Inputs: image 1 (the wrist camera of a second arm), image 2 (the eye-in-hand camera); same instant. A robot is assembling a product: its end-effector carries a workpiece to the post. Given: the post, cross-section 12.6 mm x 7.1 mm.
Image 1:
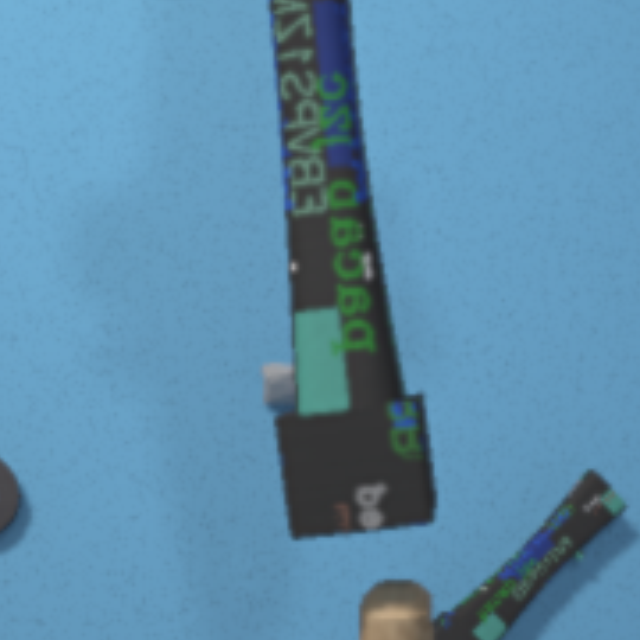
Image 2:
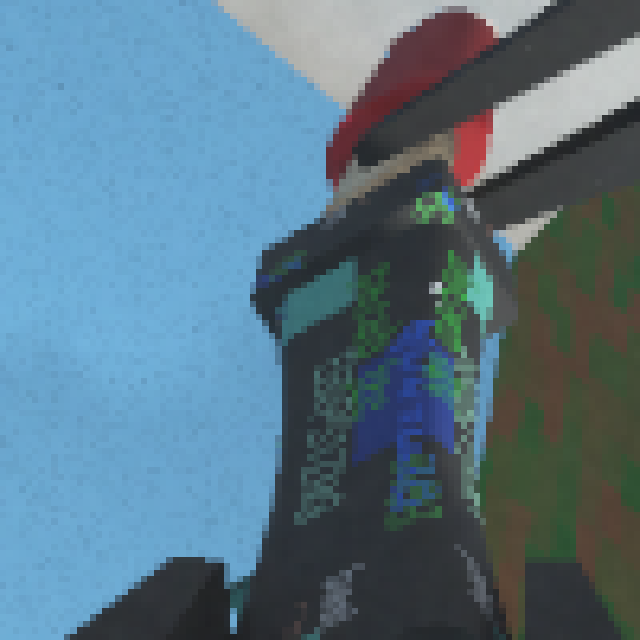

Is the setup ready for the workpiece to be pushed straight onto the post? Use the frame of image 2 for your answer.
No. Tilt the workpiece's rear end 3° to the left and 6° toward the top of the picture, pivoting on its leading end. Shift the workpiece 1.3 mm to the left and 2.2 mm toward the top of the picture. Then guide it straight on.
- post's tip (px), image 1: (396, 590)
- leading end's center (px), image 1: (369, 517)
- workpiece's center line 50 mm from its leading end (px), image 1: (312, 21)
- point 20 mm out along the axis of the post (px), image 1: (394, 389)
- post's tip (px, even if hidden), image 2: (378, 222)
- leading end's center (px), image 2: (387, 263)
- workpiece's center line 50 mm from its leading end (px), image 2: (372, 519)
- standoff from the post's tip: 7.4 mm
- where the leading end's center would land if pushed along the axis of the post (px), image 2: (393, 245)
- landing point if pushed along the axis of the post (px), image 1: (370, 590)
